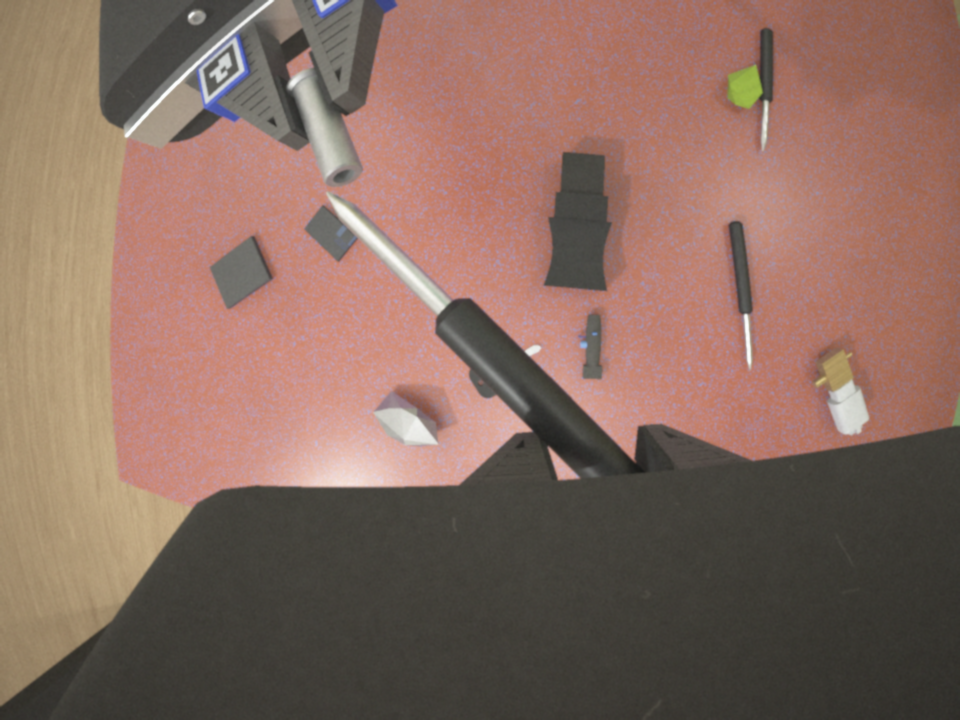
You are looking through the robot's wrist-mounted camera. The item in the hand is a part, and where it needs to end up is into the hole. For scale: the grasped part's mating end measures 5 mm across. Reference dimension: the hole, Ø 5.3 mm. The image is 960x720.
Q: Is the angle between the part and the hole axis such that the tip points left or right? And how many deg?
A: left, 21 degrees

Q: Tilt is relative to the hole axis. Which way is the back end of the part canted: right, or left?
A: It's canted right.

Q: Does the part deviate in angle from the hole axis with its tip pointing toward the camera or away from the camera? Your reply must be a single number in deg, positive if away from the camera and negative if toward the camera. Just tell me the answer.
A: 3

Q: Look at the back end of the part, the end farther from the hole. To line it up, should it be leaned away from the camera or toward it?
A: Away

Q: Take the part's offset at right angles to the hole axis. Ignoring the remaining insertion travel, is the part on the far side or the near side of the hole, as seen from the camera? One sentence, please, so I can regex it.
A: It is on the far side.

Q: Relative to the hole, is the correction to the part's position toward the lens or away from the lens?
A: Toward the lens
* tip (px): [327, 192]
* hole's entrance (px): [344, 176]
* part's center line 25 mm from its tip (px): [398, 262]
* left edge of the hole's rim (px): [333, 180]
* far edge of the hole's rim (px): [345, 181]
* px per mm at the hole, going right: 4.3
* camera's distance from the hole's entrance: 12.0 cm
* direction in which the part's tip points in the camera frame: [-0.71, -0.70, 0.07]
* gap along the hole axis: 1.6 mm
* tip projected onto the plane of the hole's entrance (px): [325, 186]
